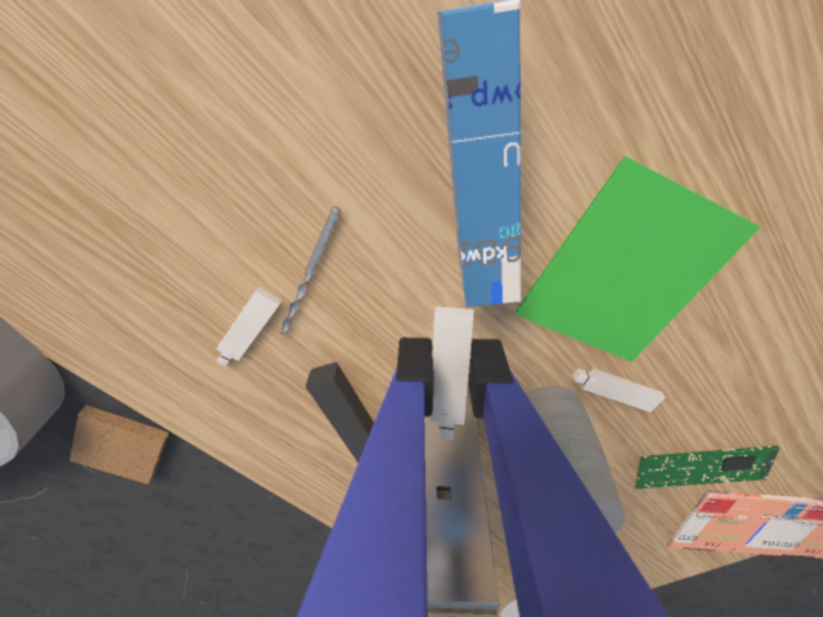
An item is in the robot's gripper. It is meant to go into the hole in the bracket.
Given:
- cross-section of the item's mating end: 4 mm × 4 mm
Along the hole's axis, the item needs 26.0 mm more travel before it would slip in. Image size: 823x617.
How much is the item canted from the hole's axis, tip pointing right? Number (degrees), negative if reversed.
1

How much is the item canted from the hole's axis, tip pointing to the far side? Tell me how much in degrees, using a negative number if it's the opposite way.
-7

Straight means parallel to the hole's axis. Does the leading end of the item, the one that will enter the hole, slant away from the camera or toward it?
toward

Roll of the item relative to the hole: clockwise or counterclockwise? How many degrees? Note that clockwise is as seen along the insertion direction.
clockwise, 8°
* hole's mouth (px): [443, 492]
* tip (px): [446, 434]
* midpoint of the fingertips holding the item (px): [449, 355]
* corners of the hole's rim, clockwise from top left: [436, 486], [450, 486], [451, 499], [436, 499]
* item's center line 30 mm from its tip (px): [452, 342]
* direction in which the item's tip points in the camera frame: [-0.01, 0.89, 0.45]
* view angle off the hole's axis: 34°
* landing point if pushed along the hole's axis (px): [440, 490]
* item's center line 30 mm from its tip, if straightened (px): [454, 350]
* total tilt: 7°
